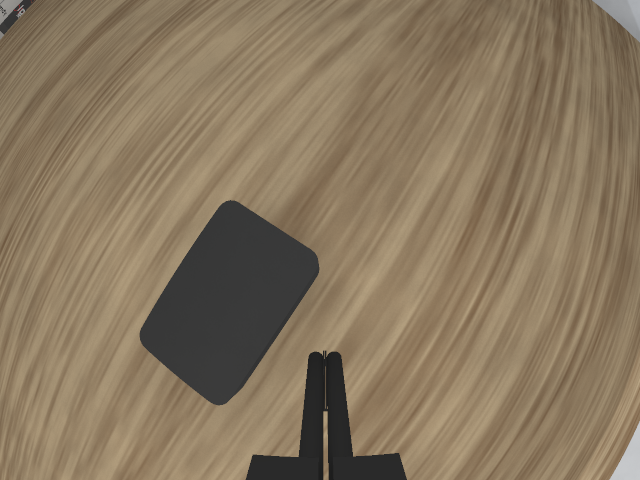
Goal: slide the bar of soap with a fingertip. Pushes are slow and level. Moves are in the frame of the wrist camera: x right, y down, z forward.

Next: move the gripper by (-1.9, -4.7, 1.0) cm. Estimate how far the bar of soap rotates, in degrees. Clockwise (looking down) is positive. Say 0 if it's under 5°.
-24

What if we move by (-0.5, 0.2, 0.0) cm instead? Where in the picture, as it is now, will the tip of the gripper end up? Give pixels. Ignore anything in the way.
(314, 375)
